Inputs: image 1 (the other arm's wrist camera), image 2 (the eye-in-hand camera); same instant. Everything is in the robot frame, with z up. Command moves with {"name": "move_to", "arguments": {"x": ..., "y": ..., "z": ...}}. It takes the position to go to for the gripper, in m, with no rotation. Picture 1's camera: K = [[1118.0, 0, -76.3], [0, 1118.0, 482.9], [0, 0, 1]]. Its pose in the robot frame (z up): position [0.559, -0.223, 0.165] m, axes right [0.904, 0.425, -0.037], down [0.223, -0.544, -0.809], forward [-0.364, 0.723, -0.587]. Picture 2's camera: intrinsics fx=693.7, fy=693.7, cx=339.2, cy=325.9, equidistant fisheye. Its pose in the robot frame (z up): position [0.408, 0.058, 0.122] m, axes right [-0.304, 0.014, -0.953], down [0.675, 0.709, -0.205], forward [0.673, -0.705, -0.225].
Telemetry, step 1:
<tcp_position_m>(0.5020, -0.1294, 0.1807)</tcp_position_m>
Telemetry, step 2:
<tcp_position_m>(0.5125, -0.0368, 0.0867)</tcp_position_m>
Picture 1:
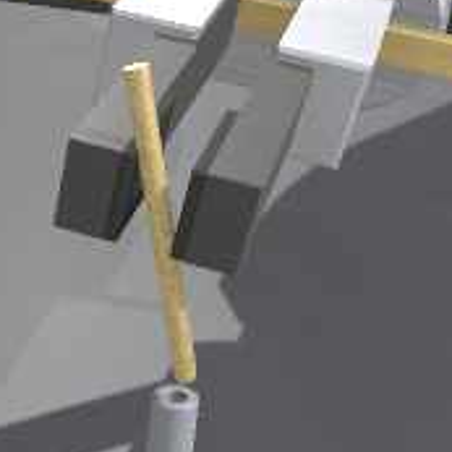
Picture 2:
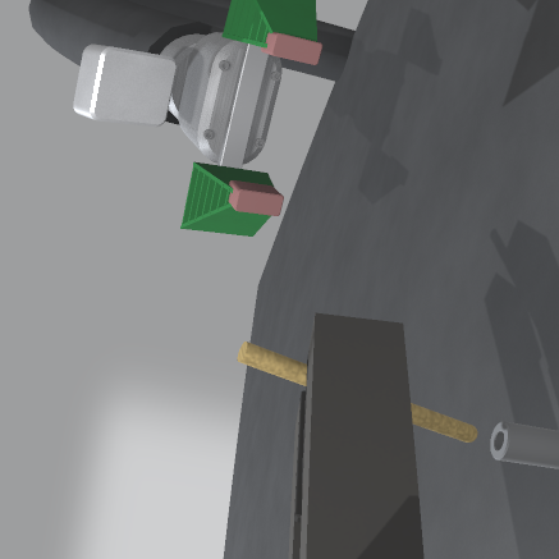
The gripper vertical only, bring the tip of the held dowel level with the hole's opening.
{"name": "move_to", "arguments": {"x": 0.5125, "y": -0.0368, "z": 0.0820}}
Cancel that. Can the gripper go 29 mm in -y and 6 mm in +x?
{"name": "move_to", "arguments": {"x": 0.5185, "y": -0.0658, "z": 0.0867}}
